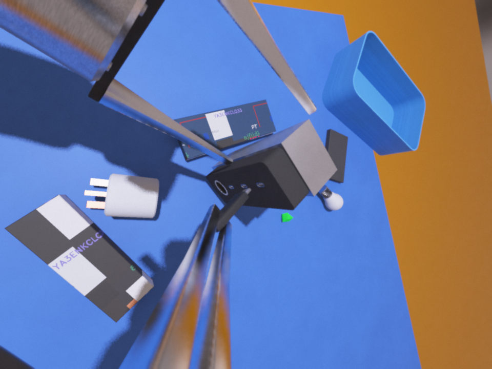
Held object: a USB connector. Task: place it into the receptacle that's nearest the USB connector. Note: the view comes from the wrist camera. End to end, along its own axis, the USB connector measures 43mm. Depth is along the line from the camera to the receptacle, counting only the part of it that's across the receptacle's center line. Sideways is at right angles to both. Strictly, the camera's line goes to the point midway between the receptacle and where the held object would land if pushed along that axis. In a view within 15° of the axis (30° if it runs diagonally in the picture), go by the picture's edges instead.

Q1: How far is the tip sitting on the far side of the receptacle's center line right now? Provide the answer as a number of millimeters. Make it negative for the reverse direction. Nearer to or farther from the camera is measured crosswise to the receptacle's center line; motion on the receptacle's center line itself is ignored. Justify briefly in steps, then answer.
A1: Tip at (247, 190), receptacle at (260, 184)
Gap along the axis ≈ 12.4 mm
Pushed straight in, it lands at (258, 180)
Its miss has a component of 1.4 px nearer to the camera
Scale that way ≈ 0.57 px/mm
Offset = 1.4 / 0.57 = 2.5 mm
So: -2.5
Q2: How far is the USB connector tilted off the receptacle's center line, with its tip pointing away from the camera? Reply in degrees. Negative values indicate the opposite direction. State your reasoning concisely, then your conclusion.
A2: If it were straight, the USB connector would be seen about 68° from end-on
It's seen about 50° from end-on
Its tail end leans 68 - 50 = 18° nearer to the camera, so its tip points further from the camera
So: 18
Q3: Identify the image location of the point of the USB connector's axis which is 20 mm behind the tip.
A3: (232, 206)
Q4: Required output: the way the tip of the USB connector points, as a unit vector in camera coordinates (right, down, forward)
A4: [0.52, -0.55, 0.66]
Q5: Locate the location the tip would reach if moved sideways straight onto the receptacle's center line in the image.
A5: (249, 194)
